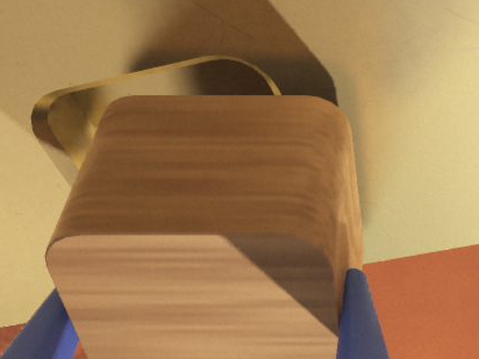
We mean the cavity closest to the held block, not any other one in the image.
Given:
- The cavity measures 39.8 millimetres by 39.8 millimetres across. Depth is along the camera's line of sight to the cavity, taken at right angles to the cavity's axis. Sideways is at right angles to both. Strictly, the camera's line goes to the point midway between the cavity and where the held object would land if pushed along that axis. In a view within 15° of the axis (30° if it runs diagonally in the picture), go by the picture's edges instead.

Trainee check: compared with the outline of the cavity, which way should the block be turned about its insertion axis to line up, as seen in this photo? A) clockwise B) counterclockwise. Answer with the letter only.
B
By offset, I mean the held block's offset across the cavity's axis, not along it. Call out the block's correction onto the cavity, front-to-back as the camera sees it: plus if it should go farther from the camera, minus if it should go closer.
+5.7 mm
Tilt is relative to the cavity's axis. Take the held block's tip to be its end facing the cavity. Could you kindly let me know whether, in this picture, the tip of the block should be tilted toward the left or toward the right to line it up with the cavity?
The tip should be tilted toward the right.
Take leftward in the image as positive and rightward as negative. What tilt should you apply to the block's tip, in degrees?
-2°
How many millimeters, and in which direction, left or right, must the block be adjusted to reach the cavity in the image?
8.3 mm, left
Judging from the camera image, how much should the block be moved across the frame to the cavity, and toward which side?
8.3 mm toward the left
